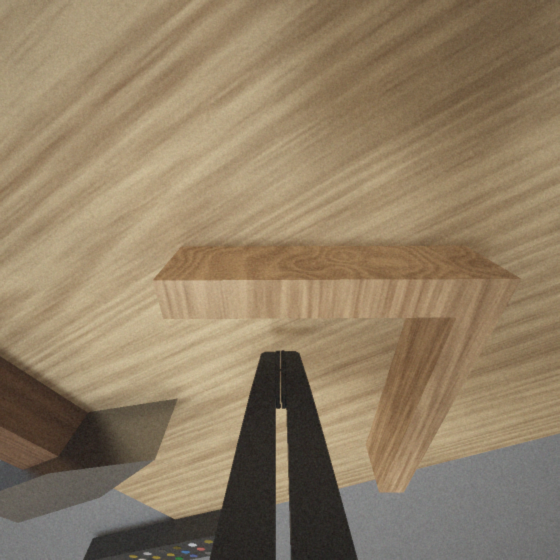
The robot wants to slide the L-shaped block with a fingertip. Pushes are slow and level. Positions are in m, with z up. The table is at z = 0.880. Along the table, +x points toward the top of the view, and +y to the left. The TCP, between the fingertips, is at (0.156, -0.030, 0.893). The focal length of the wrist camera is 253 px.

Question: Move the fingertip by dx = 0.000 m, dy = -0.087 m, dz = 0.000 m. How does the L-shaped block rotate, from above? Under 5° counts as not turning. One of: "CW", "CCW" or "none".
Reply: none

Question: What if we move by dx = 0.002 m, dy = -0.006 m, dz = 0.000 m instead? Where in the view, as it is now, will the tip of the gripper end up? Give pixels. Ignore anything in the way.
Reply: (293, 354)

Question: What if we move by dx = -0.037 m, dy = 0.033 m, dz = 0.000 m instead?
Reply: (215, 411)

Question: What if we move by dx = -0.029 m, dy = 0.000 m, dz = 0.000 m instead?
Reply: (280, 400)

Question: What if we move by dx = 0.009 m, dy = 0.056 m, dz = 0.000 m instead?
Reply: (142, 342)

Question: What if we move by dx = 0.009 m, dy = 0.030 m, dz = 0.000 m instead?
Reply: (207, 341)
